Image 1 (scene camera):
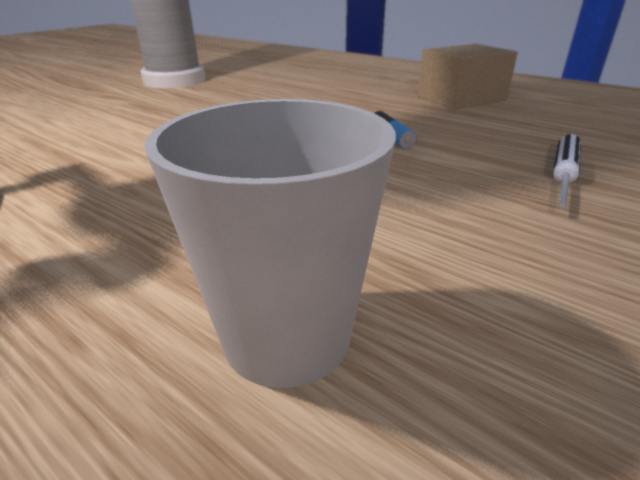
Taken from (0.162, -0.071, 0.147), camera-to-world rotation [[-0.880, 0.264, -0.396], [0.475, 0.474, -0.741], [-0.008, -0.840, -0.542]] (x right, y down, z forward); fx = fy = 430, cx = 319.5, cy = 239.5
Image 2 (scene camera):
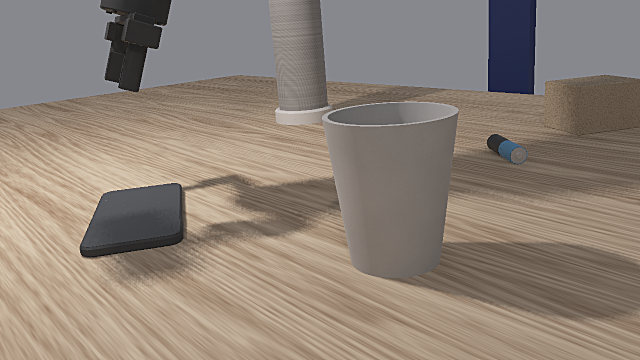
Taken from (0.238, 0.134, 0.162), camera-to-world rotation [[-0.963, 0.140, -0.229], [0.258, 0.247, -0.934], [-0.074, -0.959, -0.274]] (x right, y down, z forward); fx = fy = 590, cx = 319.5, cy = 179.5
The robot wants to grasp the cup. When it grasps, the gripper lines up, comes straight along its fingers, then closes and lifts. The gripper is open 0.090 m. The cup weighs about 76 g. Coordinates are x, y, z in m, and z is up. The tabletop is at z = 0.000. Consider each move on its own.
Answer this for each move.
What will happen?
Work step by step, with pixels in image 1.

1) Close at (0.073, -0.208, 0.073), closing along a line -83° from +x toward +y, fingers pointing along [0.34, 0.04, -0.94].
Open fingertips: (292, 143) and (434, 218)
Their height above the table: 0.073 m
Way in: clear.
The fingers overlap it by 0.026 m from their tips.
They only catch its edge, so the first finger pushes it aside.
Answer: A finger catches its edge, and pushes it aside.

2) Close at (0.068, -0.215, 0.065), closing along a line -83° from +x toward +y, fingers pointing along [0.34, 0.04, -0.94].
Open fingertips: (297, 154) and (430, 227)
Their height above the table: 0.065 m
Way in: clear.
The fingers overlap it by 0.020 m from their tips.
They meet a corner or a slope.
That's too steep for friction to hold.
Answer: It slips out as the fingers close.
